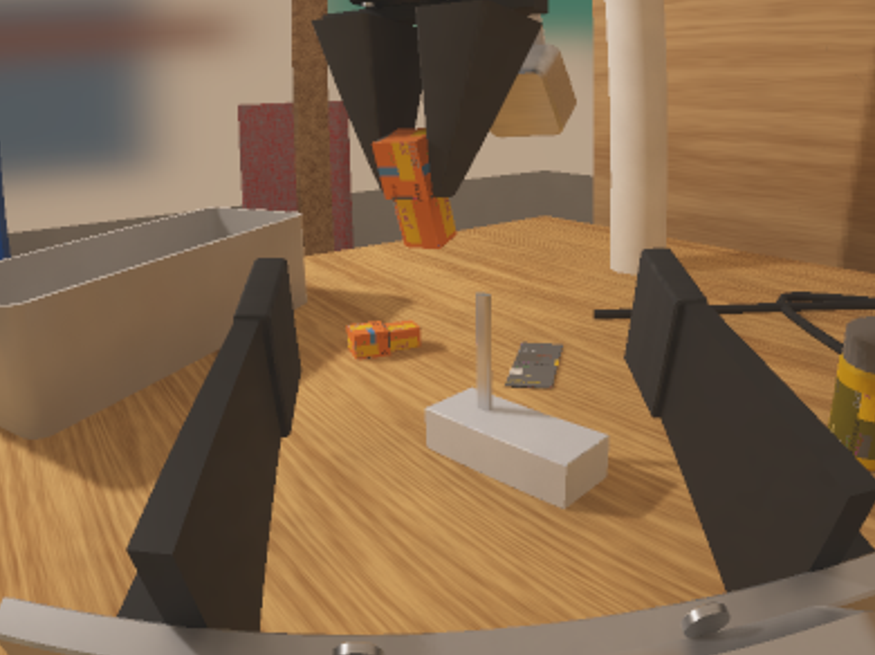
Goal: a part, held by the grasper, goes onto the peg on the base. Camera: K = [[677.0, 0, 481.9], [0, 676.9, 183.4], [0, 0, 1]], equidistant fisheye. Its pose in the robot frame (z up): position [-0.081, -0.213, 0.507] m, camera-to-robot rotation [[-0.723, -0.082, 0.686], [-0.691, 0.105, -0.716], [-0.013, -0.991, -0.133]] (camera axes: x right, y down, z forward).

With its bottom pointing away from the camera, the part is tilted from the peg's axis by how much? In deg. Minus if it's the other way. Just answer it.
11
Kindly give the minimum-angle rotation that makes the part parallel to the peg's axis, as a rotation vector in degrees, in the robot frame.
[15, 0, 0]
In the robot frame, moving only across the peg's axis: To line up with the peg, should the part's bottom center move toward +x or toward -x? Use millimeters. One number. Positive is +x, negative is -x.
-1.6
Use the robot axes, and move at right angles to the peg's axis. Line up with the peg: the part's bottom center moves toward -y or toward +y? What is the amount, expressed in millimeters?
-y, 25.0 mm
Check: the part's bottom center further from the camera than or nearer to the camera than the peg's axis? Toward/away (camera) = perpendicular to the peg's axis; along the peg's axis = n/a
Nearer
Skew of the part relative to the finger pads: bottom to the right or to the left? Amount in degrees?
Right, 3°
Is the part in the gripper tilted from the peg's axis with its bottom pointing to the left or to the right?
Right
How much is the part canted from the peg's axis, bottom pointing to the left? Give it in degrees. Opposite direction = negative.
-11
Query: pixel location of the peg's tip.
(483, 294)
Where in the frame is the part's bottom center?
(431, 241)
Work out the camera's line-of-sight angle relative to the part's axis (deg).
67°
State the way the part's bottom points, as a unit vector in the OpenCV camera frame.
[0.19, 0.93, 0.32]
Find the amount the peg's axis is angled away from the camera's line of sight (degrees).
73°
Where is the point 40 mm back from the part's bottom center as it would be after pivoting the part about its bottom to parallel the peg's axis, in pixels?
(428, 129)
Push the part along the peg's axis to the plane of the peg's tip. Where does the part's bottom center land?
(433, 308)
